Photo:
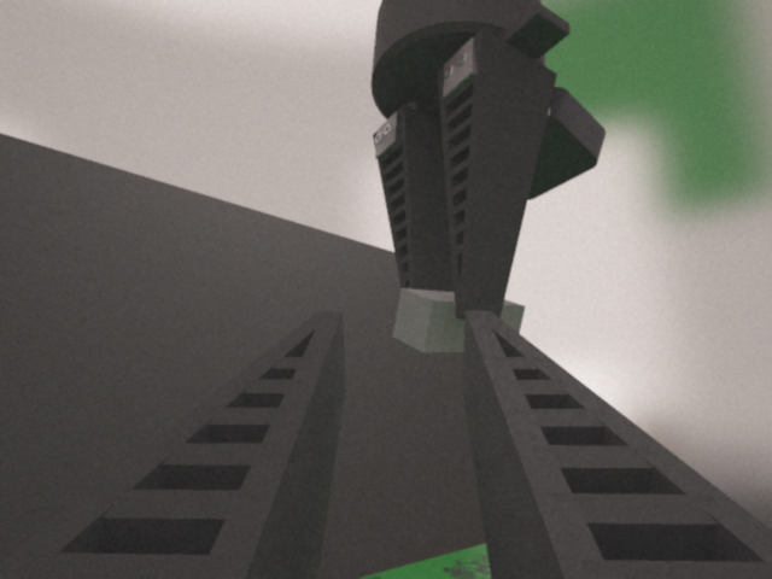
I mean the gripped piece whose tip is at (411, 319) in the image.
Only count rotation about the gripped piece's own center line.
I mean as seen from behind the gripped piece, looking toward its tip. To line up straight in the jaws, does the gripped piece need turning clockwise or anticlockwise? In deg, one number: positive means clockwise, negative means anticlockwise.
29
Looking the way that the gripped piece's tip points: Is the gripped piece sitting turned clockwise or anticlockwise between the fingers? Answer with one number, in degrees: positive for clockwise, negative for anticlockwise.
-29
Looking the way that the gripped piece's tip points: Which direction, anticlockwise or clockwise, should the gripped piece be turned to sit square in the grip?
clockwise
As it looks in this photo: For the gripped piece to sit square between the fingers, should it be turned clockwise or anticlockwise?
anticlockwise
